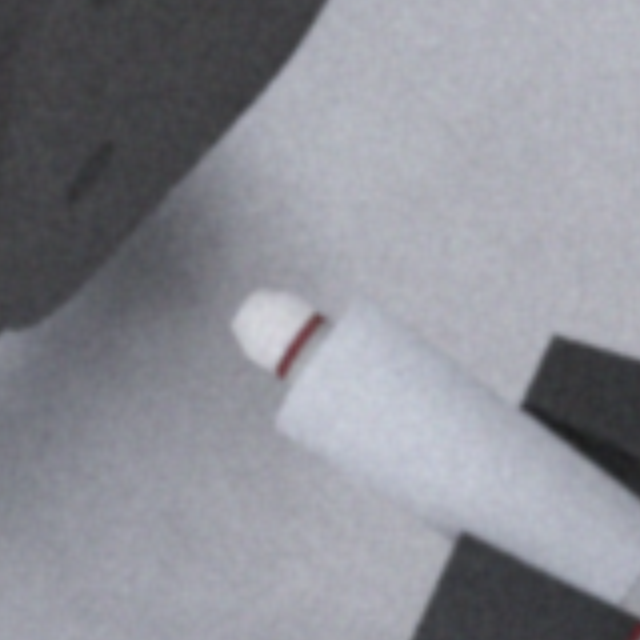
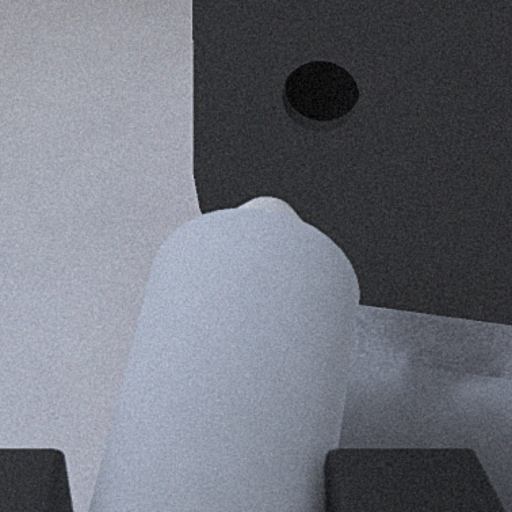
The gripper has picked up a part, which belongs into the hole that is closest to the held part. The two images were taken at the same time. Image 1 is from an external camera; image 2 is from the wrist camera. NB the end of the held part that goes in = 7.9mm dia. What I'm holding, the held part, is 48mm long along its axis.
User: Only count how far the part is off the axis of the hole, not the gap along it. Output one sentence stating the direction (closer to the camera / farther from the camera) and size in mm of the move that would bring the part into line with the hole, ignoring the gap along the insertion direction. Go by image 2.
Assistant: Move it 1 mm closer to the camera.
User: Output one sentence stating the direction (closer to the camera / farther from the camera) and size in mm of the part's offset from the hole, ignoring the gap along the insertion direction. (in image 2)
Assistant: The part is 1 mm farther from the camera.
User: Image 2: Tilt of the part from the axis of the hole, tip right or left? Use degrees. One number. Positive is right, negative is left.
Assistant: -2
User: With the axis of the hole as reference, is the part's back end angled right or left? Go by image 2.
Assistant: right
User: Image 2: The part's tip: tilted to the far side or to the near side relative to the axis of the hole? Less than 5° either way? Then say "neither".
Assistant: neither
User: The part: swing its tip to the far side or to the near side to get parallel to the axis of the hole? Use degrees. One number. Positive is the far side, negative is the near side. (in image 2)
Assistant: 1
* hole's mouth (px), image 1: (91, 172)
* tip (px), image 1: (246, 308)
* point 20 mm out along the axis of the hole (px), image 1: (240, 278)
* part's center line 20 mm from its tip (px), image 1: (405, 419)
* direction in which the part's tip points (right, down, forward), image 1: [-0.78, -0.54, 0.31]
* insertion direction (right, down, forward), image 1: [-0.76, -0.54, 0.35]
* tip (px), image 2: (268, 220)
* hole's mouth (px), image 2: (320, 97)
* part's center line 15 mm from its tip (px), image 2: (244, 338)
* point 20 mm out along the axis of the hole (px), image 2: (296, 203)
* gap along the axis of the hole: 23 mm
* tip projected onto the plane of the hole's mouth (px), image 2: (299, 98)
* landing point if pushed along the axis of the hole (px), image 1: (78, 187)
